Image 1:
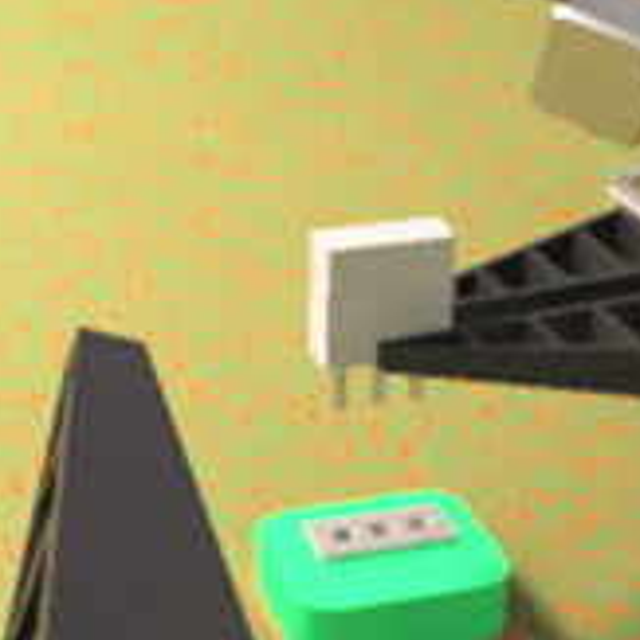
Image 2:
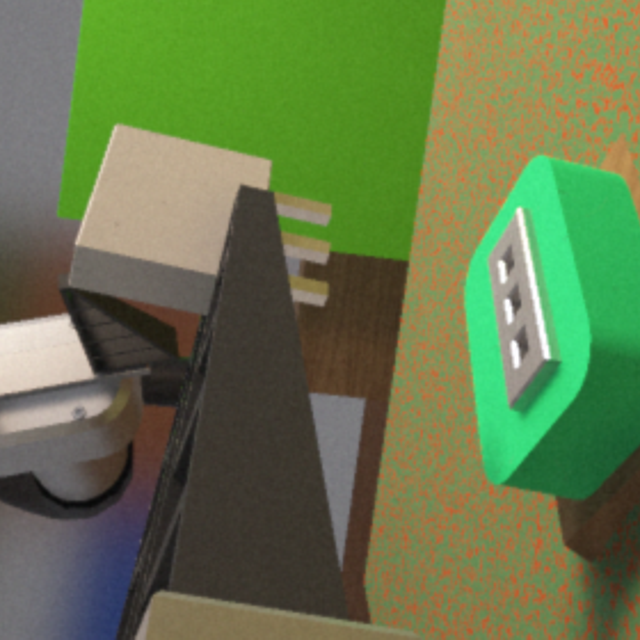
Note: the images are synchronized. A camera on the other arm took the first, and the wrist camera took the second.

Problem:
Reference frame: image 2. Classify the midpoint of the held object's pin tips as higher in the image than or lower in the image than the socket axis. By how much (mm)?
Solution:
Higher, 1 mm
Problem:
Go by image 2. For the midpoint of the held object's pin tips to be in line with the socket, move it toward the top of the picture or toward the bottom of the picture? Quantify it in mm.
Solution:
Down, 1 mm
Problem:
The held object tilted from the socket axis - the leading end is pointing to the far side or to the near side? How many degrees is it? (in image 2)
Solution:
0 deg
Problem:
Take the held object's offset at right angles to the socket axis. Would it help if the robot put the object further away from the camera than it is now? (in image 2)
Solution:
No
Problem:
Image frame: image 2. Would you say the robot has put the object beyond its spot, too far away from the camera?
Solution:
Yes
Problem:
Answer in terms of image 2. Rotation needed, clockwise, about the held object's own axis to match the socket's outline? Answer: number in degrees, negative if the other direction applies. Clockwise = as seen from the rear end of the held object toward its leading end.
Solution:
0
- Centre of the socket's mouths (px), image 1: [381, 528]
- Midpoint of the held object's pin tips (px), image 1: [377, 402]
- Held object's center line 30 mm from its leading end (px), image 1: [383, 262]
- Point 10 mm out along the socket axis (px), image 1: [383, 486]
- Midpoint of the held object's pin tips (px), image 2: [327, 253]
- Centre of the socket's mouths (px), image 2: [513, 302]
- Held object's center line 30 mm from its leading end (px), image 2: [133, 209]
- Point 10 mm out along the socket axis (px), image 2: [452, 289]
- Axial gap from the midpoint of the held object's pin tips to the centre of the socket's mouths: 30 mm
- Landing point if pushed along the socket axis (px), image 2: [509, 294]
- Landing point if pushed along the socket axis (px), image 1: [372, 531]
